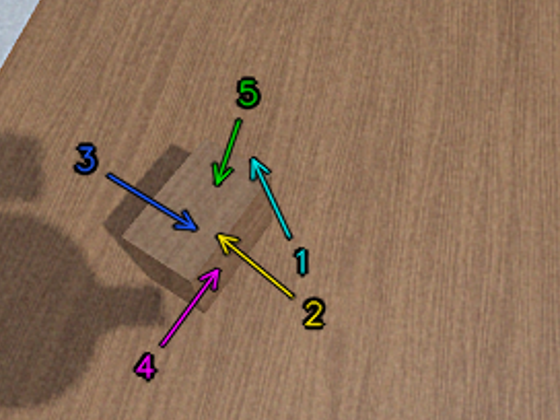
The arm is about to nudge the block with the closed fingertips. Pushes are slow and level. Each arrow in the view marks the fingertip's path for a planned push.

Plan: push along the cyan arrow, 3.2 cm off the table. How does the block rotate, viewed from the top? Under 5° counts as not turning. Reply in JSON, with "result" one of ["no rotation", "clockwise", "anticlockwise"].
{"result": "anticlockwise"}
